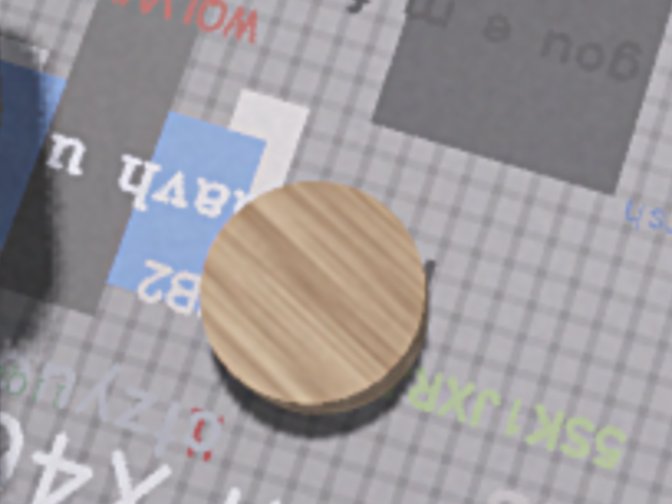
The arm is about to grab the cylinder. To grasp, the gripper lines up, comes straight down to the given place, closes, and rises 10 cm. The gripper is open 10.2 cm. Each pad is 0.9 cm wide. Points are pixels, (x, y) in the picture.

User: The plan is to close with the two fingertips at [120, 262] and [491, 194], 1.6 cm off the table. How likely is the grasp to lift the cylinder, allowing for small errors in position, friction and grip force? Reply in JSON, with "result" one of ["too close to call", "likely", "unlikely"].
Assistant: {"result": "too close to call"}
